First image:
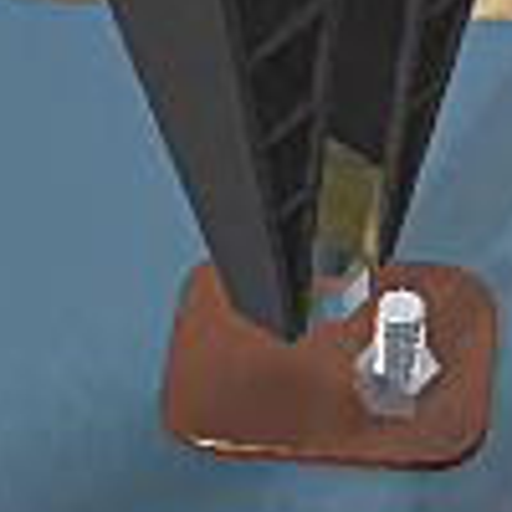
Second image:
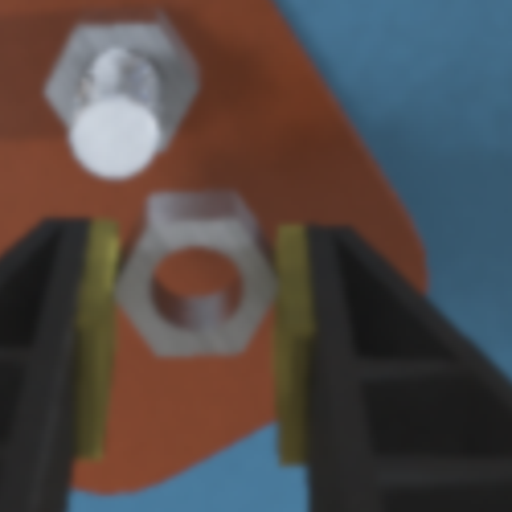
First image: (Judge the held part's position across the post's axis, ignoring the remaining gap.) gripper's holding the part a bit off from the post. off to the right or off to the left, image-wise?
to the left
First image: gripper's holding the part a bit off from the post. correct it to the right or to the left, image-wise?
to the right
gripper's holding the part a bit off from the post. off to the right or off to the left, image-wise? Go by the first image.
to the left
